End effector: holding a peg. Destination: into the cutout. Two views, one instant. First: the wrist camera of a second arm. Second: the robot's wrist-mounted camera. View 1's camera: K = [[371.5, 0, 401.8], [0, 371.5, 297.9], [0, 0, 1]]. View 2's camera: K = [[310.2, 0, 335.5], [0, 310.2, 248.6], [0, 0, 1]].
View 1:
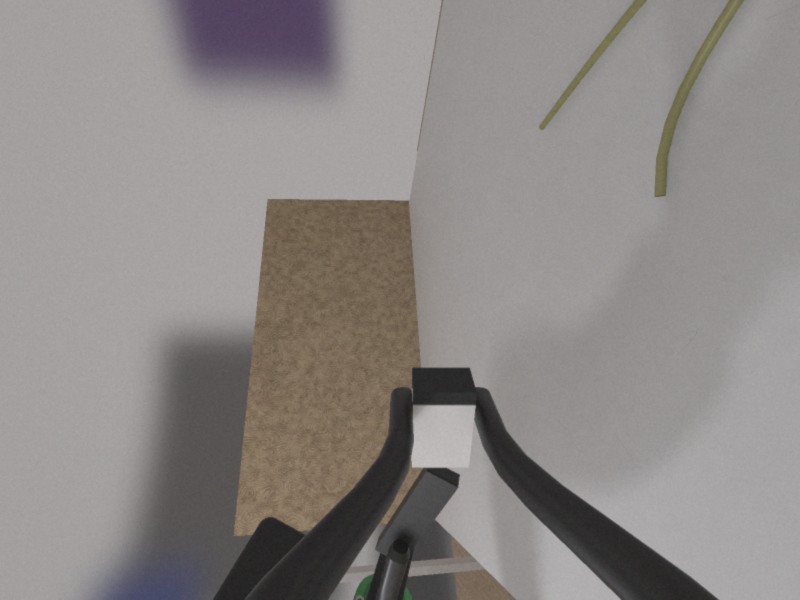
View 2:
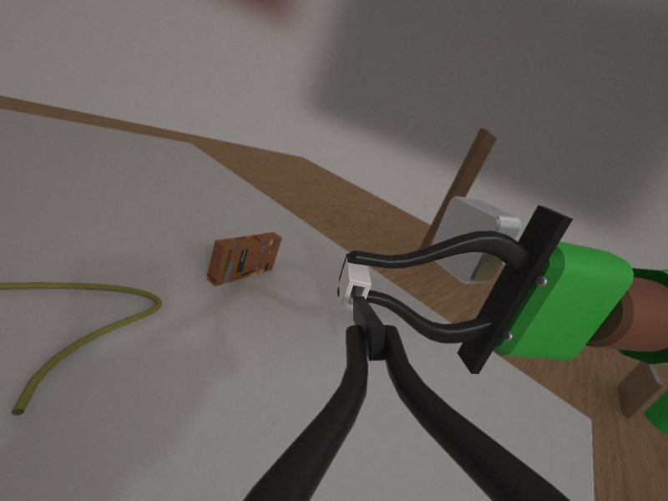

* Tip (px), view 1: (444, 471)
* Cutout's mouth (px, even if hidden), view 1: (438, 453)
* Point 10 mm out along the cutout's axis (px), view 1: (437, 480)
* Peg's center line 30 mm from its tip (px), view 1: (401, 533)
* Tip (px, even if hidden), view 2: (358, 307)
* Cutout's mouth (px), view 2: (355, 296)
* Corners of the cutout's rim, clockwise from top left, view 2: (353, 285), (364, 288), (357, 306), (347, 304)
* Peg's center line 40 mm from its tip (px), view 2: (377, 344)
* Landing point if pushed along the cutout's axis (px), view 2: (357, 300)
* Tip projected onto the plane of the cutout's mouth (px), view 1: (445, 457)

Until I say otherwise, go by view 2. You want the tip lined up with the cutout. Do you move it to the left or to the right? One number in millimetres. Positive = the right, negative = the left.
-0.6

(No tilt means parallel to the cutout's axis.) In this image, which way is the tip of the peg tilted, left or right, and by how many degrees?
Left, 5 degrees

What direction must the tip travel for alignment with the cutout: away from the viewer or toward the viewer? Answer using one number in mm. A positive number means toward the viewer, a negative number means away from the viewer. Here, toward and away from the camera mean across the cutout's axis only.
1.9

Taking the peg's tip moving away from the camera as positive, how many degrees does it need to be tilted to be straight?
-22°

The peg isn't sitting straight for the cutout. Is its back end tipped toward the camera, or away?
Toward

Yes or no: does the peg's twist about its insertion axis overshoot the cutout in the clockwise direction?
No

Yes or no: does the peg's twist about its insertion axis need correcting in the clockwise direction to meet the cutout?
Yes

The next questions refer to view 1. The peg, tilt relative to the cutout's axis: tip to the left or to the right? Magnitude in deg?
Right, 22°

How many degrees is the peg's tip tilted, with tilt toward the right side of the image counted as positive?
22°
